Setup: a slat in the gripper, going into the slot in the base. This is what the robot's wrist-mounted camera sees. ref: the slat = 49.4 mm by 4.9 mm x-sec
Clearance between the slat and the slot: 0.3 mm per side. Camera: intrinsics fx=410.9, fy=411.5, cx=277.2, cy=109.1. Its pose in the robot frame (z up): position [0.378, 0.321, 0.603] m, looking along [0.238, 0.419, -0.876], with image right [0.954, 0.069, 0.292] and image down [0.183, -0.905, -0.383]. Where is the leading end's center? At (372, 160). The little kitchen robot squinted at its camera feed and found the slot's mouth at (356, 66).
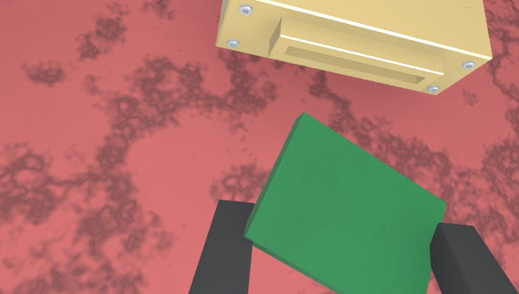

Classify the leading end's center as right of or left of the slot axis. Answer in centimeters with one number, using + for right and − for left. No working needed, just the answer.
0.43
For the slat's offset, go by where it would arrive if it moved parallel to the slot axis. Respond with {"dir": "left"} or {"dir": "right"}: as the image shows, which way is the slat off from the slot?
{"dir": "right"}
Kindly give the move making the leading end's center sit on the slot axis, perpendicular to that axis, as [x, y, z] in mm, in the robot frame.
[-0.3, 0.0, -8.6]
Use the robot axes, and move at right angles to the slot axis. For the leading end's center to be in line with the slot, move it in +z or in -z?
-z
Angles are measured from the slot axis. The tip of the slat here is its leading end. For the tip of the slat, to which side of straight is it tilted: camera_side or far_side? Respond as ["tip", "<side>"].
["tip", "far_side"]
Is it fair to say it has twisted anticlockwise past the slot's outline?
No
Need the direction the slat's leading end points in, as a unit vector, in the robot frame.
[0.36, 0.93, -0.02]
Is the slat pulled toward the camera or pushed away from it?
pulled
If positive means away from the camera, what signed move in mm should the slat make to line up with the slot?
+7.5 mm
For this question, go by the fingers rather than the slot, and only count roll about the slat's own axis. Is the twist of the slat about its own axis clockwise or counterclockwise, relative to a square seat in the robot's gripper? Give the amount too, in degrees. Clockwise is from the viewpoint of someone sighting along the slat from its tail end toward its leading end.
Clockwise, 19°
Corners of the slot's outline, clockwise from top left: (288, 45), (425, 77), (416, 84), (283, 54)
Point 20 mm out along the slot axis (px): (357, 120)
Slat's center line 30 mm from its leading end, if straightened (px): (376, 274)
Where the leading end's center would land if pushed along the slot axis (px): (369, 53)
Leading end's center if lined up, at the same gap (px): (357, 168)
